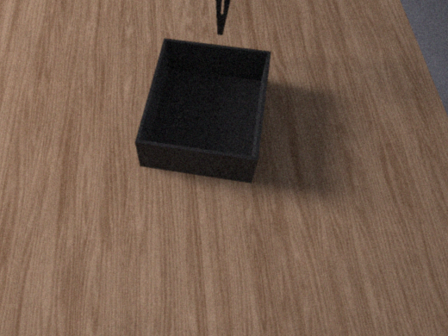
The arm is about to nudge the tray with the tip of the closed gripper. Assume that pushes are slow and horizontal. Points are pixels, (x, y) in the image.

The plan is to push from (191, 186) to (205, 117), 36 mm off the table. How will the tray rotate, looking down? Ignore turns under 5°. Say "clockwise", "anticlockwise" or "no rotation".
no rotation
